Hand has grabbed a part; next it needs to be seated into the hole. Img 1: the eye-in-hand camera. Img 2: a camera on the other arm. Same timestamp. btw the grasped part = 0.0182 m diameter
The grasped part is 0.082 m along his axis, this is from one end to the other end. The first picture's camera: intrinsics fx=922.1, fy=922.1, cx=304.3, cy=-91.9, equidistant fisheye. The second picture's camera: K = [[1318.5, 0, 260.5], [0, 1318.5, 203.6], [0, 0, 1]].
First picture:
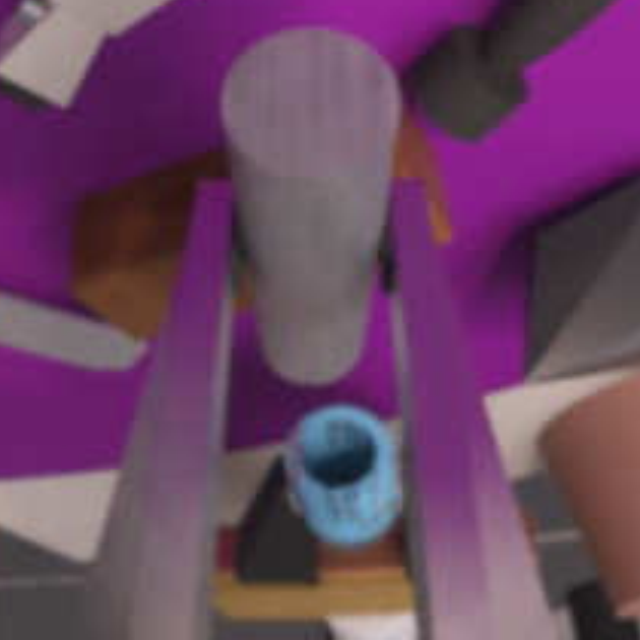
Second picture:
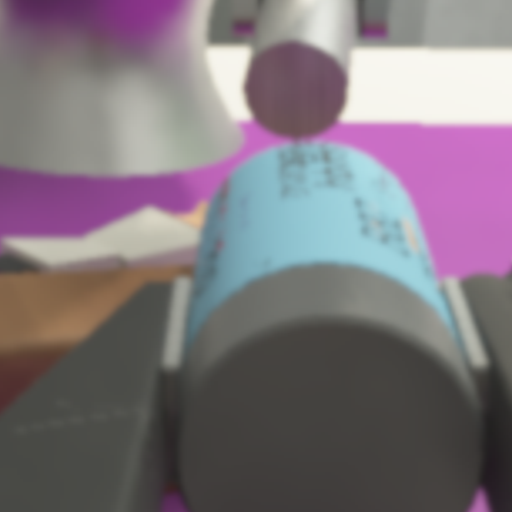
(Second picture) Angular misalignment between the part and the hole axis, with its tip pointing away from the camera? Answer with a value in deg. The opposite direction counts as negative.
10
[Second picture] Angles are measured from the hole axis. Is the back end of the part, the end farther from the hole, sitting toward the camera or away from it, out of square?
Toward the camera
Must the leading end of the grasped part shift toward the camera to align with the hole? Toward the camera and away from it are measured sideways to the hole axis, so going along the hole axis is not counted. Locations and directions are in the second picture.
no
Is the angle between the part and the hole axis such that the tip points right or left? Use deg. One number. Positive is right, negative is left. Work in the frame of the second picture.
-6
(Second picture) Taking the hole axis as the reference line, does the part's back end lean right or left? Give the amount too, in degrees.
6° right
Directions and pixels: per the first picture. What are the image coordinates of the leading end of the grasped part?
(311, 336)
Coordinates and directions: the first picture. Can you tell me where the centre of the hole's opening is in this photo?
(338, 453)
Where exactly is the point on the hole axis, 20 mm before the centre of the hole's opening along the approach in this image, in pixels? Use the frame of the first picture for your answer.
(332, 424)
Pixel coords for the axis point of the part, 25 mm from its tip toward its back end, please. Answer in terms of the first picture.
(311, 290)
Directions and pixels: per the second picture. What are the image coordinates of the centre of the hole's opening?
(309, 246)
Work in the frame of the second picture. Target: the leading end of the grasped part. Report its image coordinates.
(295, 91)
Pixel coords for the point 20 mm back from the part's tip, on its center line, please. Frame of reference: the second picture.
(303, 44)
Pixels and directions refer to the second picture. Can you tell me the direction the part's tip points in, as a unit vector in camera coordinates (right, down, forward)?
[-0.09, 0.49, -0.87]
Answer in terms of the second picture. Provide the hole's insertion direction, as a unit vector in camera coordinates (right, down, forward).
[0.00, 0.33, -0.95]
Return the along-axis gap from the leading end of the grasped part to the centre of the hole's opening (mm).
67.8
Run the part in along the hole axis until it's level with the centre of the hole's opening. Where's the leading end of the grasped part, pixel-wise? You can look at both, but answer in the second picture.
(309, 231)
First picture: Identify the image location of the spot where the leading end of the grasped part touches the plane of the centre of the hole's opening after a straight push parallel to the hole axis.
(338, 460)
